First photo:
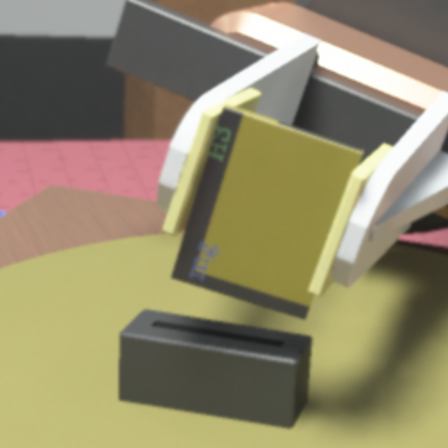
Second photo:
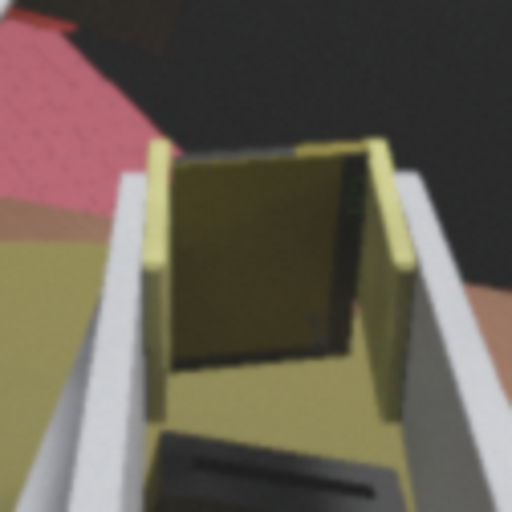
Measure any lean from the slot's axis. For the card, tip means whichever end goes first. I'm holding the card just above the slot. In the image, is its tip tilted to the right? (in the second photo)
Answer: Yes

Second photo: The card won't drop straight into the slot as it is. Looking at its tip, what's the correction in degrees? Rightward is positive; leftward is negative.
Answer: -10°

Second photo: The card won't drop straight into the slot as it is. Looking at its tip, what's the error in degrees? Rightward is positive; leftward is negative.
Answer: +10°

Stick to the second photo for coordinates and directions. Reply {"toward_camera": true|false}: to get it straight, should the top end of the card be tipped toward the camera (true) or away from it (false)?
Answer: {"toward_camera": false}

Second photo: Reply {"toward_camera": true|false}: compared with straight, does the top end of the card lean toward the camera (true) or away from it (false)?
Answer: {"toward_camera": true}

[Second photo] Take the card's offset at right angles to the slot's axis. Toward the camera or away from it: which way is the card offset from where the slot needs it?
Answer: Away

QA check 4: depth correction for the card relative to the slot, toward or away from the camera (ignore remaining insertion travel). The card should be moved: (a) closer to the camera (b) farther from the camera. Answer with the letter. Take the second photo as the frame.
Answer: a

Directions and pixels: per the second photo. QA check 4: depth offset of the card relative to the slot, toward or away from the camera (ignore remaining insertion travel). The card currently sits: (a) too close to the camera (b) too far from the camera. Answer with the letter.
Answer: b

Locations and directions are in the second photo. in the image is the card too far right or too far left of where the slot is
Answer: too far left

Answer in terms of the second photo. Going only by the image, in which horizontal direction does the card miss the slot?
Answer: Leftward

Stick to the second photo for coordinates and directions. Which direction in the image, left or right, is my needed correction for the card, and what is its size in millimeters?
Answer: Right, 7.8 mm

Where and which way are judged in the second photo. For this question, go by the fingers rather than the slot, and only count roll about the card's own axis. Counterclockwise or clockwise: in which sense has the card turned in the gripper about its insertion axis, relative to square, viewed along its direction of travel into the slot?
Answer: Counterclockwise

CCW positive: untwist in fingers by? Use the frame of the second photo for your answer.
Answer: -9°

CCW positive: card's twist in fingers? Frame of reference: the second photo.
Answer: +9°

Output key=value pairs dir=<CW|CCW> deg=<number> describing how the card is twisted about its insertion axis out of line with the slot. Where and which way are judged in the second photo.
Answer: dir=CCW deg=8

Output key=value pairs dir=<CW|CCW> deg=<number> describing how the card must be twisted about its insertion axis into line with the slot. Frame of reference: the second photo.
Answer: dir=CW deg=8
